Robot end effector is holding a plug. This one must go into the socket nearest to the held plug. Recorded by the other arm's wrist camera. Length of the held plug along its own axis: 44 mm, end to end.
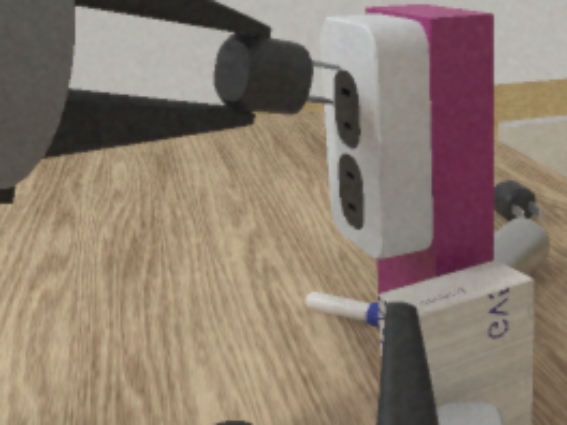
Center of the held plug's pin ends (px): (331, 83)
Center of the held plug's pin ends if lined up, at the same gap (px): (335, 110)
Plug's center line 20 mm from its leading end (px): (288, 78)
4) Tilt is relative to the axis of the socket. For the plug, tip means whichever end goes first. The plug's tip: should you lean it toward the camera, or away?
toward
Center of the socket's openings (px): (346, 109)
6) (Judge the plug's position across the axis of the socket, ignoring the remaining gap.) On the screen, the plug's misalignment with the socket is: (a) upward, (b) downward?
(a) upward
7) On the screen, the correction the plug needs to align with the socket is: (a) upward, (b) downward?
(b) downward
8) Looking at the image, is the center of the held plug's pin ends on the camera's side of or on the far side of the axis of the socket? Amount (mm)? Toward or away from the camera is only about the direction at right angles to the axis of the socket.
0.7 mm to the far side
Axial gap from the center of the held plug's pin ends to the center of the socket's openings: 4.2 mm
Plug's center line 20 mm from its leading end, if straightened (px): (278, 89)
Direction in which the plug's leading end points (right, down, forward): [0.63, 0.00, 0.78]
